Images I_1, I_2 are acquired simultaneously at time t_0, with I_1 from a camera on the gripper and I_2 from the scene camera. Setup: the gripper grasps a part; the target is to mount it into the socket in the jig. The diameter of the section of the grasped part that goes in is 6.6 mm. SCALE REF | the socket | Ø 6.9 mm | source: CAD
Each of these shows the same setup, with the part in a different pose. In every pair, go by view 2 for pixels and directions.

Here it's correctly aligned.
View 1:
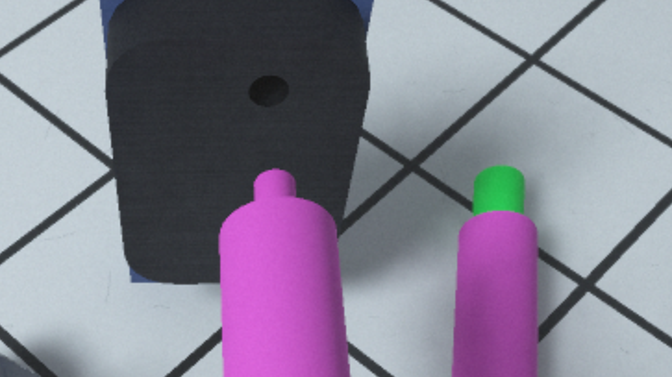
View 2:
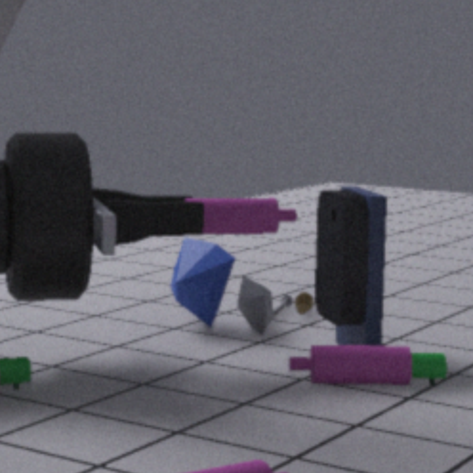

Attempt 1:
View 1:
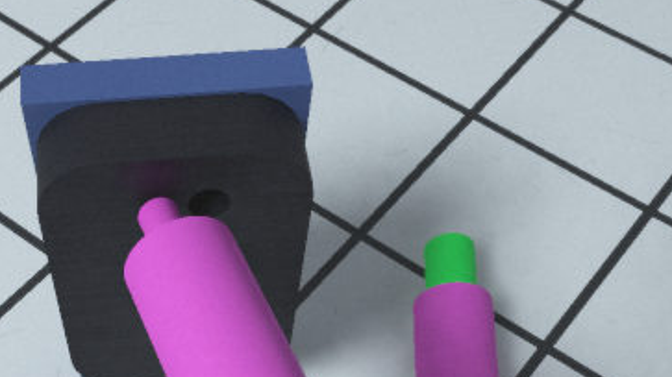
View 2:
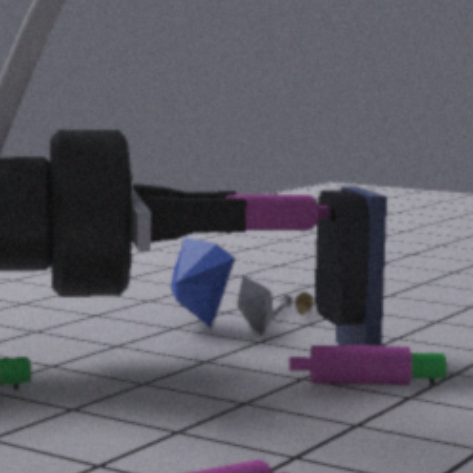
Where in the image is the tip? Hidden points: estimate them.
(326, 212)
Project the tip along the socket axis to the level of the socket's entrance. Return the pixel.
(328, 212)
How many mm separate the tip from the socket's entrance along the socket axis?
1.0 mm
